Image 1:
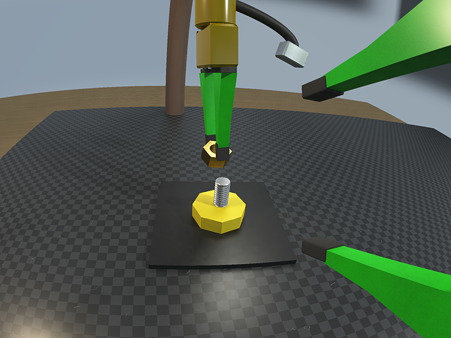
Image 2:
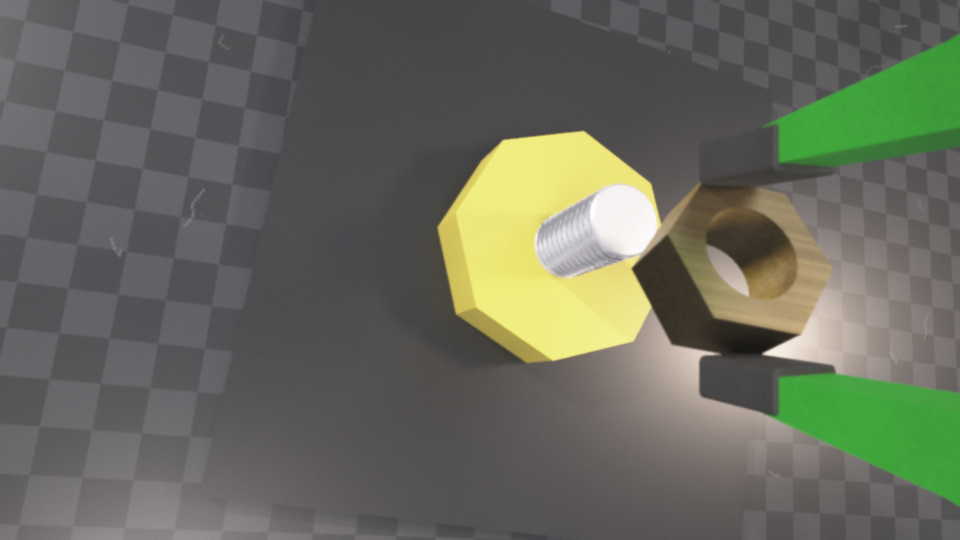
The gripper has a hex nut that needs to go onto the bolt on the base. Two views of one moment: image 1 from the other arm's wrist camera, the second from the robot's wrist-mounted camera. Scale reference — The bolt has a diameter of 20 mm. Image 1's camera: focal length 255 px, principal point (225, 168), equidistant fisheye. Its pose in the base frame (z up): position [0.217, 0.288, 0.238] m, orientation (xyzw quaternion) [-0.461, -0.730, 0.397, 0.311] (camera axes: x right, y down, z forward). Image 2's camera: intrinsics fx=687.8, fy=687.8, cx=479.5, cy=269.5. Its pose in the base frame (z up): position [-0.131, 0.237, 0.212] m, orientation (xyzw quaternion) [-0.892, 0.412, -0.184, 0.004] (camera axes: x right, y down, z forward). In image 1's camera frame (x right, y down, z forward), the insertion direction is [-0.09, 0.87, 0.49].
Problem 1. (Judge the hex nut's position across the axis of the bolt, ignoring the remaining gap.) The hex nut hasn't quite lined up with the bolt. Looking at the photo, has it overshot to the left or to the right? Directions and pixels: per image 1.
It has overshot to the left.

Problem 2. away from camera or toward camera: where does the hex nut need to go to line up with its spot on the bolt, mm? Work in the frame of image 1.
toward camera, 16.3 mm

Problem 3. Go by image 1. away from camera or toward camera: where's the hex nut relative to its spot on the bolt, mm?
away from camera, 16.3 mm

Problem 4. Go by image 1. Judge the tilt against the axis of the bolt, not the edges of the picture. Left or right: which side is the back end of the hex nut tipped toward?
Right

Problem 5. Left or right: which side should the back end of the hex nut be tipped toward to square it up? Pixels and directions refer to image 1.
Left

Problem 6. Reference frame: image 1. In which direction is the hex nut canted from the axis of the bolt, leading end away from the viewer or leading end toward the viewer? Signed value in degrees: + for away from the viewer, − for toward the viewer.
+13

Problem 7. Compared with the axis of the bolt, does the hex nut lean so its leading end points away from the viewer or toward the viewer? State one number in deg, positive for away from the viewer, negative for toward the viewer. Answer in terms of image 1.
+13

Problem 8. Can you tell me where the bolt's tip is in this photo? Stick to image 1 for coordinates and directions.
(222, 180)

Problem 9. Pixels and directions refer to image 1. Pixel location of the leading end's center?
(214, 159)

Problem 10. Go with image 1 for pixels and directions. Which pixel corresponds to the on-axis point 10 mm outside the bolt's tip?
(223, 174)

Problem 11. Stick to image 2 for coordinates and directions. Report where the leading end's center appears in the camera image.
(707, 284)

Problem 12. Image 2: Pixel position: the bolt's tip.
(625, 219)

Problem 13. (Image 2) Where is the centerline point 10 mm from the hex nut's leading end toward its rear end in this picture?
(732, 266)

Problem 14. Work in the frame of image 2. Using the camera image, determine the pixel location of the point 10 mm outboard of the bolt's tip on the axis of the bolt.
(647, 210)

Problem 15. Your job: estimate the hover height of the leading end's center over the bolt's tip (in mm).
21.5 mm

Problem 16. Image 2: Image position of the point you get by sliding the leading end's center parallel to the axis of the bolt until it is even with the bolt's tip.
(653, 296)

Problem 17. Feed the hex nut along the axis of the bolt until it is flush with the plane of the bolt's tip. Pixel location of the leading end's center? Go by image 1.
(213, 173)

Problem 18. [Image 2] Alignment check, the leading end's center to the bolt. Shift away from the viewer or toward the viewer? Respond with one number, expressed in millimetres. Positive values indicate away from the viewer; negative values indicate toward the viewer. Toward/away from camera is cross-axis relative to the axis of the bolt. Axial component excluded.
-0.5
